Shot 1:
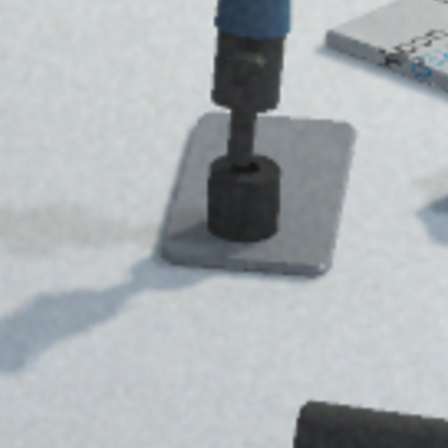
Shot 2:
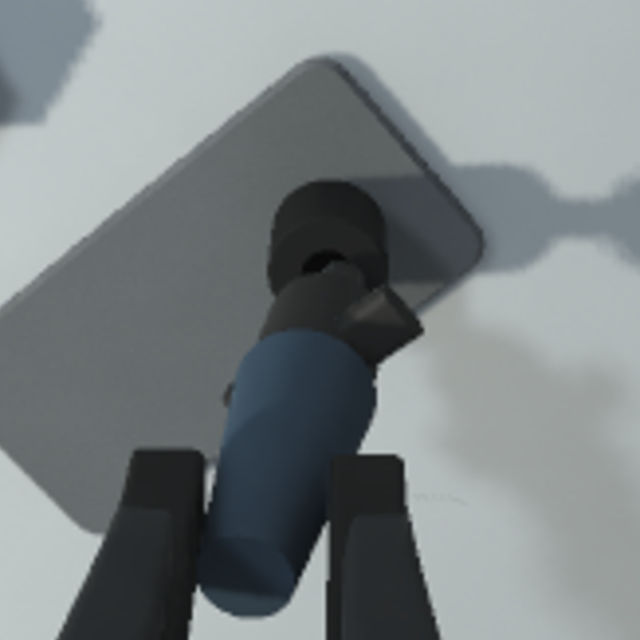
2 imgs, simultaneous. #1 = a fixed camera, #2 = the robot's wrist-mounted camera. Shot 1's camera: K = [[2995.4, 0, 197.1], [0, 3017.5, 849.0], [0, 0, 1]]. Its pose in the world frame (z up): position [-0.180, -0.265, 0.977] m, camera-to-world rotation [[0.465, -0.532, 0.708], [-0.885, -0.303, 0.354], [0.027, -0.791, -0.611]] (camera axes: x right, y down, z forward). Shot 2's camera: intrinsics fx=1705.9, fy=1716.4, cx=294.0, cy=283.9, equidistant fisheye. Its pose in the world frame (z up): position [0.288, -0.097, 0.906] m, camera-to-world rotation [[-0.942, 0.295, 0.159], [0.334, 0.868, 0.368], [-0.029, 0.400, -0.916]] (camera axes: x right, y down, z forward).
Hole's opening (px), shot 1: (244, 167)
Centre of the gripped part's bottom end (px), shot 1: (238, 161)
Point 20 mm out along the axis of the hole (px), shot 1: (248, 70)
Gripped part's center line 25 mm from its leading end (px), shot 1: (251, 34)
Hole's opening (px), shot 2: (327, 274)
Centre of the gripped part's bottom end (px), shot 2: (342, 280)
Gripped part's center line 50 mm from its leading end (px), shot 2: (262, 523)
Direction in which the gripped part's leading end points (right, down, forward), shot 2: [0.17, -0.45, 0.88]
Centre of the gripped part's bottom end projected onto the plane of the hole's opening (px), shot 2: (342, 274)
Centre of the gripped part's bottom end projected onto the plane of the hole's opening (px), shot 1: (238, 169)

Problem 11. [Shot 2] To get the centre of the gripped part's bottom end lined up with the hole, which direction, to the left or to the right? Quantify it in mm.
Left, 2 mm

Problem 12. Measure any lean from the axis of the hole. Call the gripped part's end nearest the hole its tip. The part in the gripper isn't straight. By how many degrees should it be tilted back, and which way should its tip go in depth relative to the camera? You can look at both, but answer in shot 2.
4°, tip away from the camera
